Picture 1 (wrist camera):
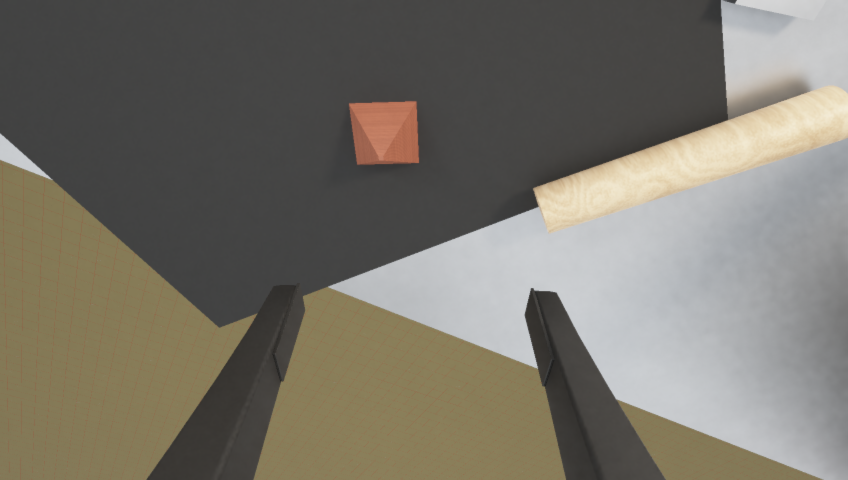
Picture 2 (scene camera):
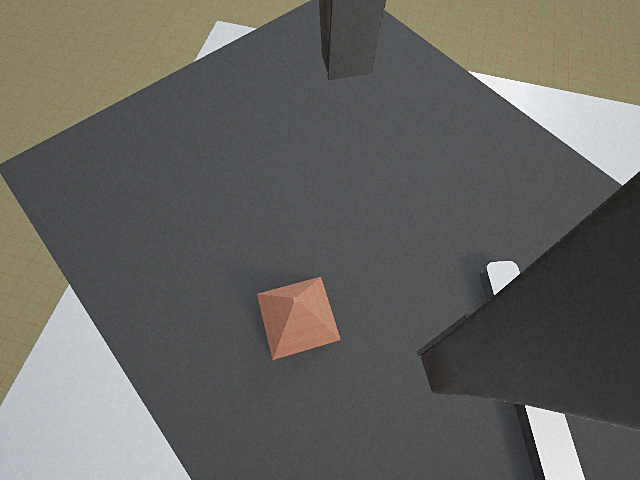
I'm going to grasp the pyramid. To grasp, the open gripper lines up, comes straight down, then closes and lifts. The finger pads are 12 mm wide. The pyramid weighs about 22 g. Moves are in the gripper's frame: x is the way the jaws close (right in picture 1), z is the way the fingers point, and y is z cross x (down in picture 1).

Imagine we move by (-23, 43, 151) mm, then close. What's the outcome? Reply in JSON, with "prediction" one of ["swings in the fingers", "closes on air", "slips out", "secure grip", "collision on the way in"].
{"prediction": "closes on air"}
